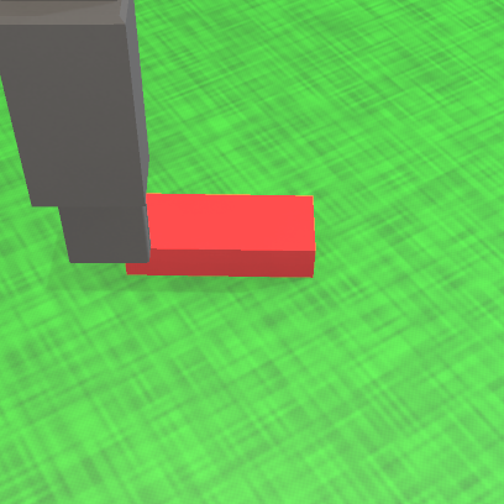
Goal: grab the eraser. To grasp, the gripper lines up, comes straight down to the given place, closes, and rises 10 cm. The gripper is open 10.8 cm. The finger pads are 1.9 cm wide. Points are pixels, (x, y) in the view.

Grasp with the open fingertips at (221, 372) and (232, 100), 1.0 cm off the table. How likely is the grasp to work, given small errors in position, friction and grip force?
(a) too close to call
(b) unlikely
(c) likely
a
